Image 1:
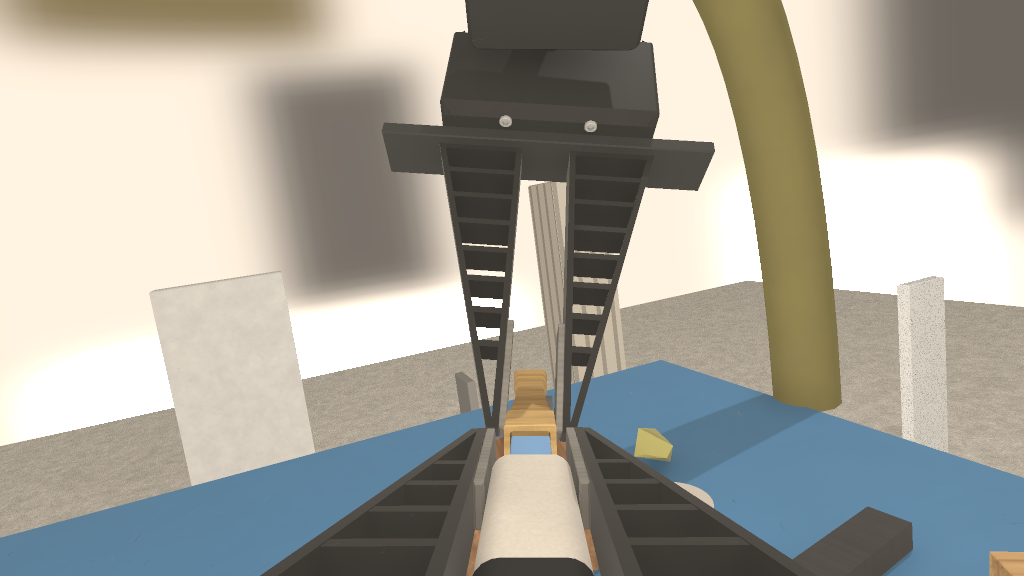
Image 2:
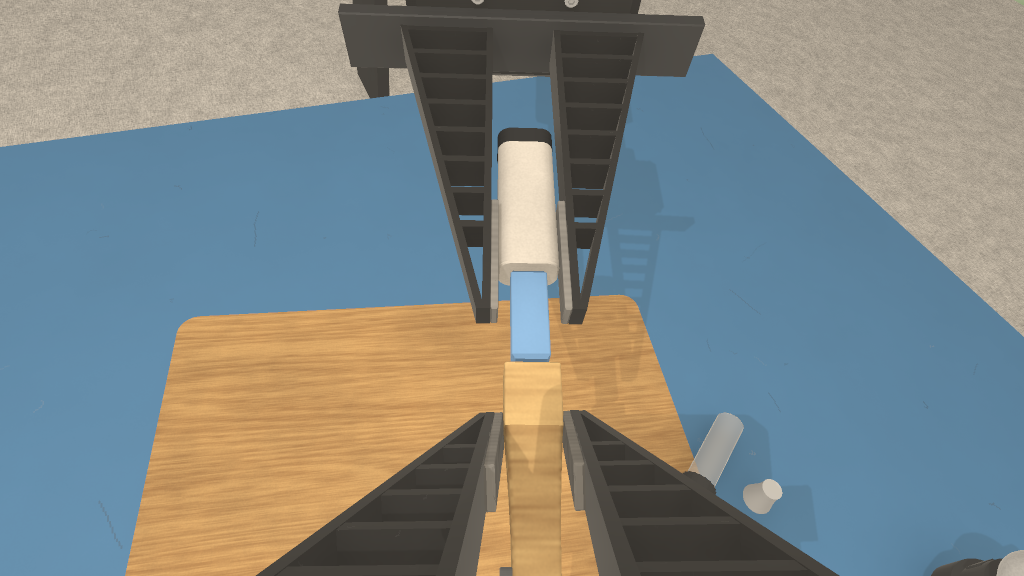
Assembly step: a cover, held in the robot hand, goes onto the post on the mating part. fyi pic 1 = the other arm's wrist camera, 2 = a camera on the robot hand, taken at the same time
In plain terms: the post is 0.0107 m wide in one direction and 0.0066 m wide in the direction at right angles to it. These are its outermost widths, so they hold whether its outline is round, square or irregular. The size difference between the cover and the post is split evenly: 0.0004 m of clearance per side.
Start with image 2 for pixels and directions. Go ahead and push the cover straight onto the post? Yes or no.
Yes. It's lined up and straight, so slide it straight on.
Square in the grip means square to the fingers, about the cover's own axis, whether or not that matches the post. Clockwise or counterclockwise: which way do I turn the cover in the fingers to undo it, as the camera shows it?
counterclockwise
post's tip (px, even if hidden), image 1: [530, 446]
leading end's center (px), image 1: [530, 444]
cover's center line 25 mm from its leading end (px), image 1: [530, 421]
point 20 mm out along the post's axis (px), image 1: [530, 427]
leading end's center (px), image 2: [531, 369]
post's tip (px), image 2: [530, 362]
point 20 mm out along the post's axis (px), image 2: [532, 435]
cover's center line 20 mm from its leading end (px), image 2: [533, 443]
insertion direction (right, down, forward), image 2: [-0.01, -0.86, 0.51]
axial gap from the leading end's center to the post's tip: 2.1 mm
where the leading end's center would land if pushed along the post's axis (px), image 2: [531, 361]
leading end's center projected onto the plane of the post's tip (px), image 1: [530, 446]
